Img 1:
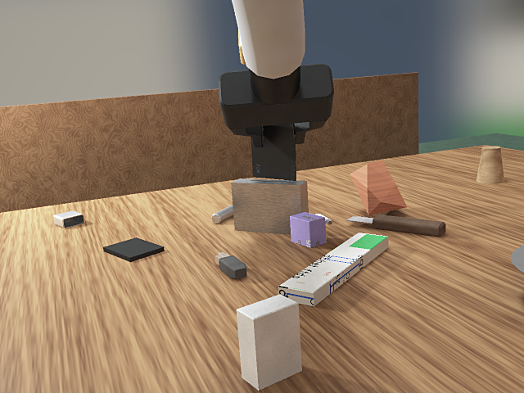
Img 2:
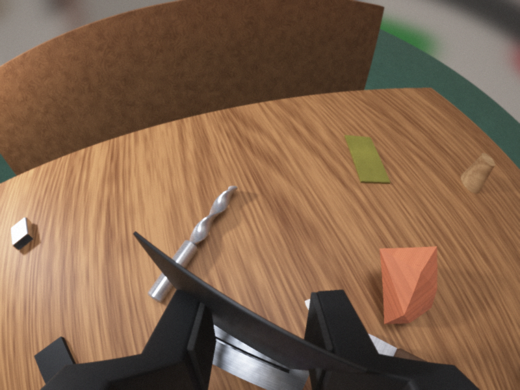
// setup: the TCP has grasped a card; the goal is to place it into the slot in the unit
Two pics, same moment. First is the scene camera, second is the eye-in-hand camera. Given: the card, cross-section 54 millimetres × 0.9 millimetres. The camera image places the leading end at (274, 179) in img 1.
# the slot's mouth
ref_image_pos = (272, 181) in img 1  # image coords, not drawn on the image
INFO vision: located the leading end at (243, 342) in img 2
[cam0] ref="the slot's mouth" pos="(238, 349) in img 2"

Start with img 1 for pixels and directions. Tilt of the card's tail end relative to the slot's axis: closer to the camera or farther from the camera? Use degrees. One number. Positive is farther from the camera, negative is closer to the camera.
-1
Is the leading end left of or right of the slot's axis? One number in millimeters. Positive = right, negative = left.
2.2
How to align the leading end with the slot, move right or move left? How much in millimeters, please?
Left, 2.2 mm
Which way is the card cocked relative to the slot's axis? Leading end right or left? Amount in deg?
Left, 1 degree
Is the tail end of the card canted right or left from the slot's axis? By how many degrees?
Right, 1 degree
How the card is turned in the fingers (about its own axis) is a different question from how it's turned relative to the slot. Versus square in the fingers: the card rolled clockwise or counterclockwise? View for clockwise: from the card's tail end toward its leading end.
Clockwise
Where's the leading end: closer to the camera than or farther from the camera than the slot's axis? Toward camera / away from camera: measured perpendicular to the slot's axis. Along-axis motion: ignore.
Farther
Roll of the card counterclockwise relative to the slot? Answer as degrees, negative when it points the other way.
-5
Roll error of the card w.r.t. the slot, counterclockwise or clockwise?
Clockwise
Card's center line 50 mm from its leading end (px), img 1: (272, 133)
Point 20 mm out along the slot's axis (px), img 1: (271, 163)
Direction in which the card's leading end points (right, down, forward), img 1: [0.04, 0.97, 0.25]
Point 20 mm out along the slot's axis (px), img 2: (236, 347)
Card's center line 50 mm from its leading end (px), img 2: (241, 329)
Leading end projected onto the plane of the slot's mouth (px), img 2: (243, 342)
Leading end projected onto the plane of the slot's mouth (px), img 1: (274, 180)
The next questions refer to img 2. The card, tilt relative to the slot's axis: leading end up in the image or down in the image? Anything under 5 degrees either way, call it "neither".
neither
